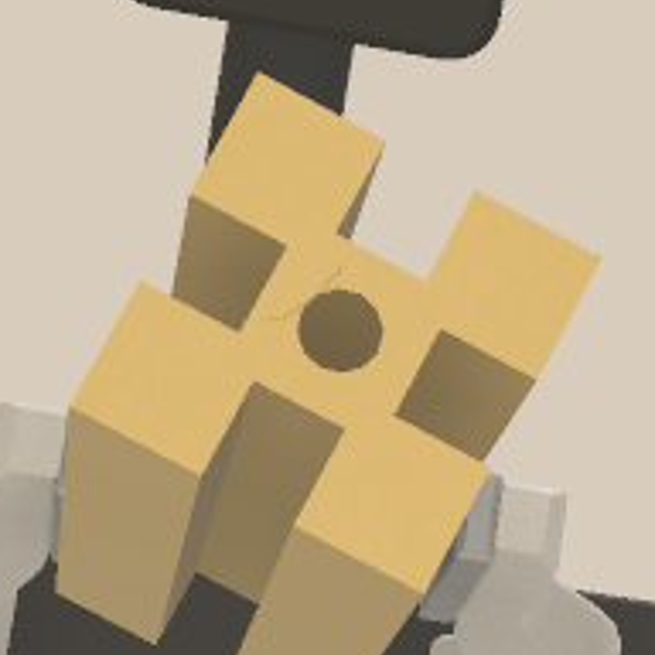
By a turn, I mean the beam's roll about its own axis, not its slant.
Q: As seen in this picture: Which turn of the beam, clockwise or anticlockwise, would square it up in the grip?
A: Anticlockwise

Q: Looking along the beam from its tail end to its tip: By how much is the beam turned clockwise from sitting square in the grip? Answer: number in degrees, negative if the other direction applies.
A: -19

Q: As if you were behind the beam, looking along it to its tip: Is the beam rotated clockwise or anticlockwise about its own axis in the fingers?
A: Anticlockwise

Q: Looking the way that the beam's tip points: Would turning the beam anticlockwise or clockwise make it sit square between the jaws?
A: Clockwise
